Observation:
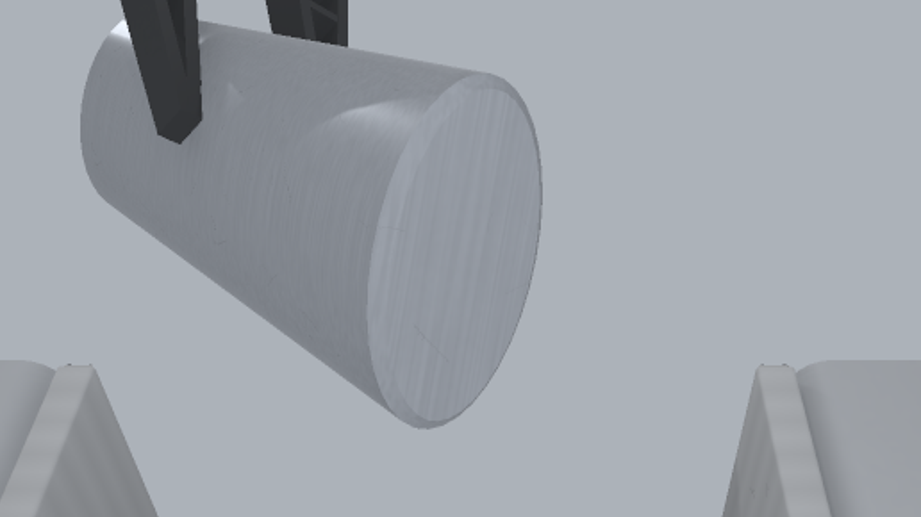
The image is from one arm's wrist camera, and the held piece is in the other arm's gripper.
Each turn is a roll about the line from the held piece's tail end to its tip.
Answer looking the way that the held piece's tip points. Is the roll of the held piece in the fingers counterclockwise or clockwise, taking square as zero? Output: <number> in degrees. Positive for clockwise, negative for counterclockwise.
17.2
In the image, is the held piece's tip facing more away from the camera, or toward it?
Toward
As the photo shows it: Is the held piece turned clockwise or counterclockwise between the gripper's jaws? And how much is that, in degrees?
Counterclockwise, 17.2 deg
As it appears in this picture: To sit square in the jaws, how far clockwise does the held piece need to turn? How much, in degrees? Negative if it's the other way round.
17.2
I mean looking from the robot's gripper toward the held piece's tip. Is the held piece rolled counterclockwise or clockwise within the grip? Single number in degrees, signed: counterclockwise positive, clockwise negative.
-17.2
